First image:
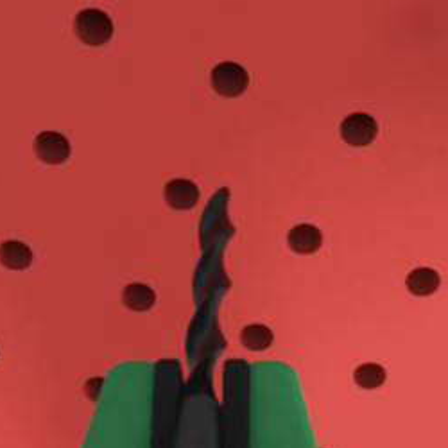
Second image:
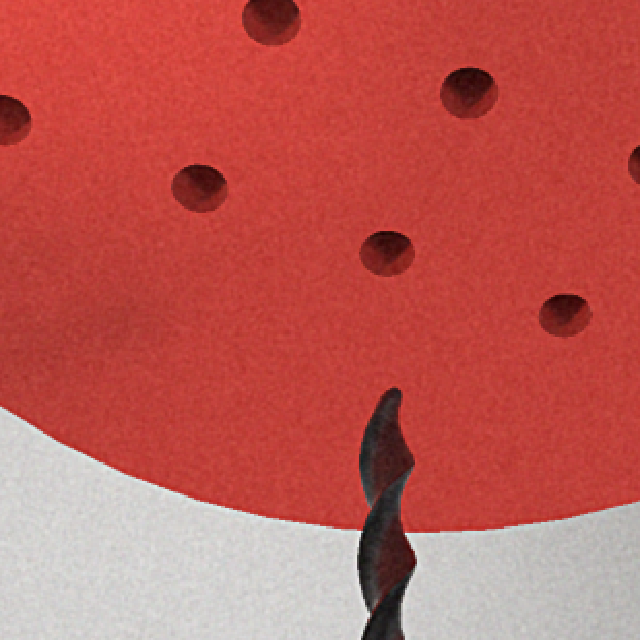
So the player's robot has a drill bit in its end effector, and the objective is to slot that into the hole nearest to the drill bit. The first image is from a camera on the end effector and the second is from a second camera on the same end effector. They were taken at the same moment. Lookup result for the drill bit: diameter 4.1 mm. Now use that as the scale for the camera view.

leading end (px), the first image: (220, 201)
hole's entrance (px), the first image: (229, 79)
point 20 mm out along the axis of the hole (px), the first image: (221, 158)
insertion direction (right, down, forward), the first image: [0.00, -0.61, 0.79]
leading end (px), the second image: (387, 407)
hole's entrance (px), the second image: (387, 253)
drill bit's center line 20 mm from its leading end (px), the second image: (387, 598)
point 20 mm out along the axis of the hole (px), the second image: (387, 398)
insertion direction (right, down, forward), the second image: [0.00, -0.59, 0.80]
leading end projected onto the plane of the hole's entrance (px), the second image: (387, 227)
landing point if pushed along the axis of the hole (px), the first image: (229, 100)

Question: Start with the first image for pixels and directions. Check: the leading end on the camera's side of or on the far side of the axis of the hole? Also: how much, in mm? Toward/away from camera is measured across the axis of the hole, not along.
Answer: far side, 2.8 mm

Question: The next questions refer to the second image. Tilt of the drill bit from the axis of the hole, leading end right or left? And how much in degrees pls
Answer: 0 degrees
